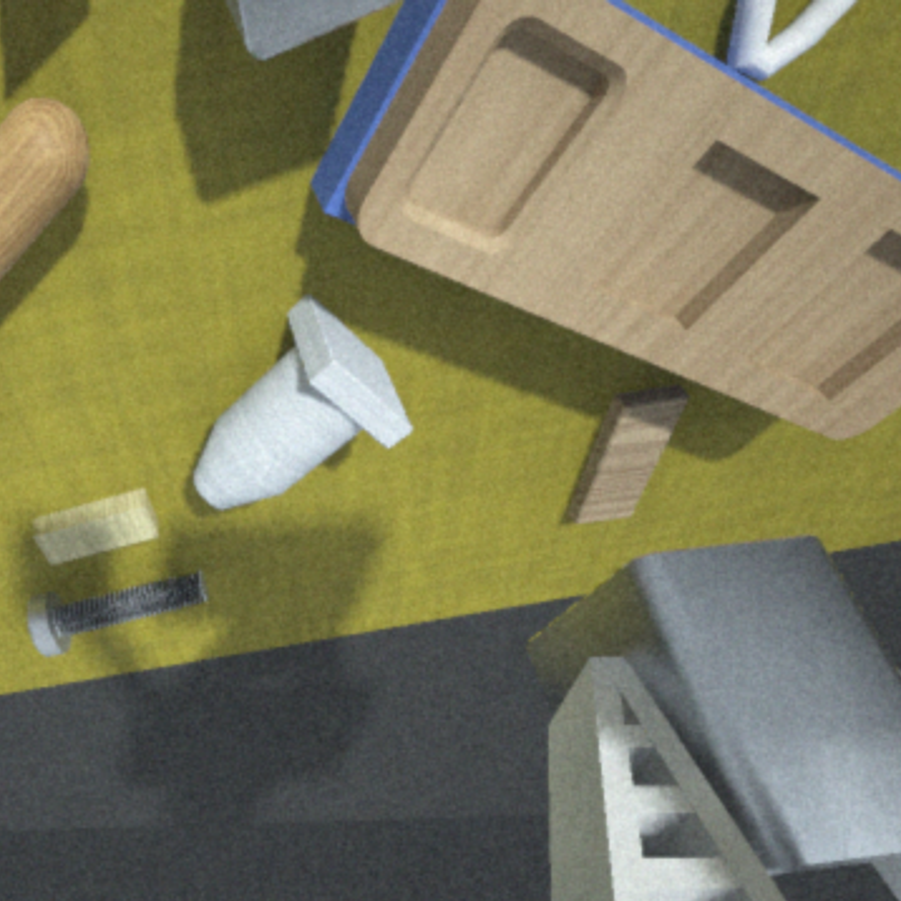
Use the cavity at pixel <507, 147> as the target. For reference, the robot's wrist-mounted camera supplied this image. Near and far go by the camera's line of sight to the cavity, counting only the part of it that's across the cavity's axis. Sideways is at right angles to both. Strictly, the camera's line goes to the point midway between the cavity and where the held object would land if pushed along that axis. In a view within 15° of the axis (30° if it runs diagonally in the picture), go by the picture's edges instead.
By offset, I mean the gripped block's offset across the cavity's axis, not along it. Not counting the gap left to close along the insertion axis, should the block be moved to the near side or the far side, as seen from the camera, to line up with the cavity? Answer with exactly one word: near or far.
near

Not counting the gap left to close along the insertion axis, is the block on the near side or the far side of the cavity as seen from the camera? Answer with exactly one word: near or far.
far

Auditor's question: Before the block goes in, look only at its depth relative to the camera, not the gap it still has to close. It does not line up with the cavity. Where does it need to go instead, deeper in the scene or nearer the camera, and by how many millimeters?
Nearer the camera, 13.2 mm

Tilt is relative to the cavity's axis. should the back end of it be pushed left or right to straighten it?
right

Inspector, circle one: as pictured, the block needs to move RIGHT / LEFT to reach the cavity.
Right

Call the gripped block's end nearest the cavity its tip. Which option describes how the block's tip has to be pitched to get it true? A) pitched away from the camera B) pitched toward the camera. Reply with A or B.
A

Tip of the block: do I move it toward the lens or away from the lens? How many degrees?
Away from the lens, 13.2°
